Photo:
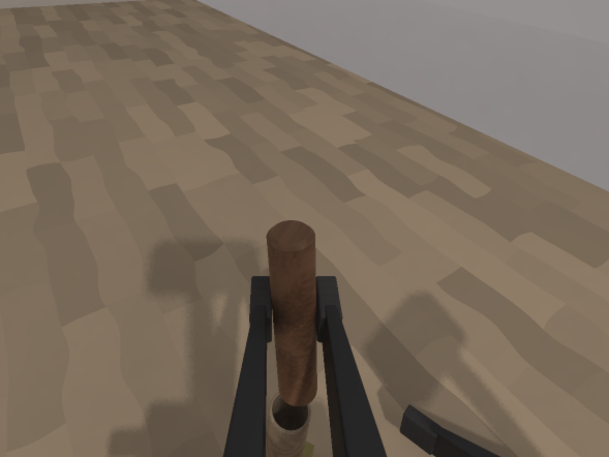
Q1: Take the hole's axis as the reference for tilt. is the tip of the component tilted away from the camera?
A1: no
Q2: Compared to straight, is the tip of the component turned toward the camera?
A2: Yes
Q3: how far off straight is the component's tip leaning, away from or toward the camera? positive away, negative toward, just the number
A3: -6°
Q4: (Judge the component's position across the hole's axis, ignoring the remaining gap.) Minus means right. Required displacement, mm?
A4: 1.8 mm
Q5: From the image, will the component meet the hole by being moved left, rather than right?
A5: Yes
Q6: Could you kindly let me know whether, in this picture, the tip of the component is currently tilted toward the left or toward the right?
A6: The tip is tilted toward the right.
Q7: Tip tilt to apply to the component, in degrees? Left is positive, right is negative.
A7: +7°
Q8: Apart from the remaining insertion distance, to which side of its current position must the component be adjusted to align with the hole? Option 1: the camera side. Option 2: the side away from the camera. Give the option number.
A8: 2
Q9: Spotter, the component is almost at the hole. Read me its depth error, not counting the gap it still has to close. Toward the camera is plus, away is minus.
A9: +0.8 mm
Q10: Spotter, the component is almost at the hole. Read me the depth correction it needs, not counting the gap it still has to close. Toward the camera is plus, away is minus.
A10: -0.8 mm
